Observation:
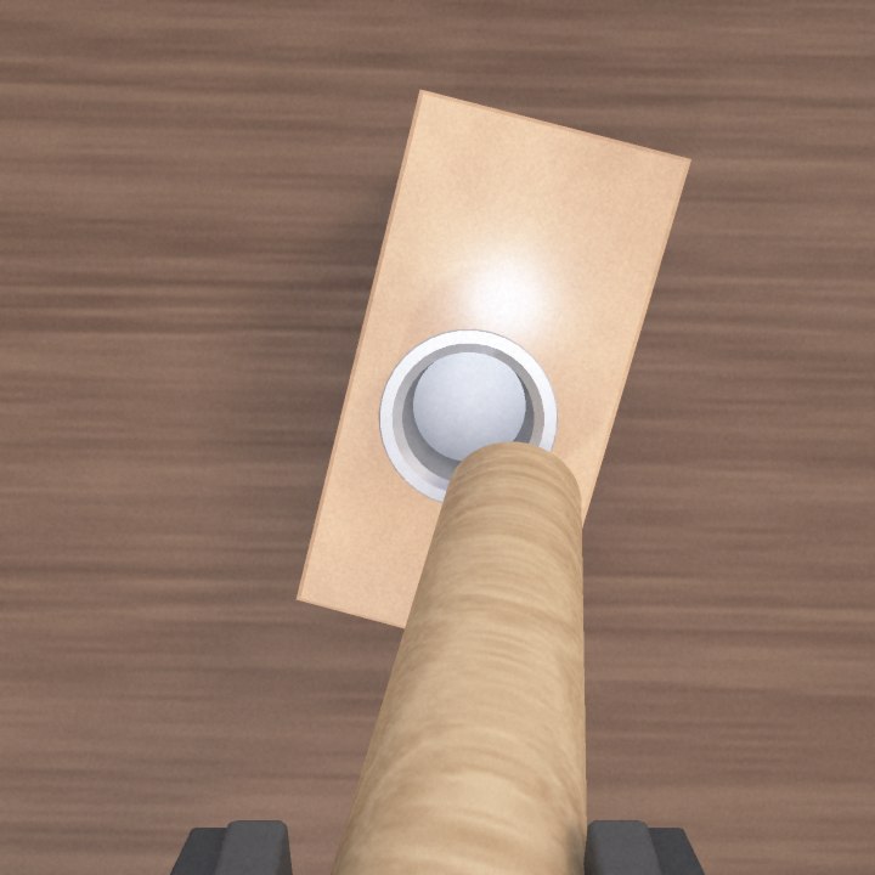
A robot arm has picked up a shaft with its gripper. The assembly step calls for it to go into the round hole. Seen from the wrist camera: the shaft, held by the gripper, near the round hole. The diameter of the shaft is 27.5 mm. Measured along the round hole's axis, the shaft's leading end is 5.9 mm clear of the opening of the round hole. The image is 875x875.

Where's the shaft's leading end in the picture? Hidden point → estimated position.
[513, 497]
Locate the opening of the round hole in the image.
[467, 419]
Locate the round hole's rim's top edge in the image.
[468, 352]
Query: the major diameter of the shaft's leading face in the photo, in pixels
114
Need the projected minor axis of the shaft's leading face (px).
98
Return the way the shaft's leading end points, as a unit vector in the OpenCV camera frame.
[0.16, -0.43, 0.89]
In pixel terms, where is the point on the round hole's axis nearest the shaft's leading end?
[467, 422]
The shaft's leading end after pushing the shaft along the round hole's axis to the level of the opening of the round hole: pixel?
[512, 491]
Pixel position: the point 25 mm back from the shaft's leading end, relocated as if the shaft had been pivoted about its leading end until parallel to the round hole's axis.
[520, 527]
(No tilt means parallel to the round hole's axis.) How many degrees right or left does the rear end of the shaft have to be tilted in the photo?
6° right.
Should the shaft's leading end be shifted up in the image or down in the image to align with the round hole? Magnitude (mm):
15.4 mm up
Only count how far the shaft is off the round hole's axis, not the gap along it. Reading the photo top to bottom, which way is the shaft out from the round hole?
Toward the bottom
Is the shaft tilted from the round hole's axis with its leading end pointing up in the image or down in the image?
up
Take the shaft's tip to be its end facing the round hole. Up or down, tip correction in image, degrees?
Down 18°
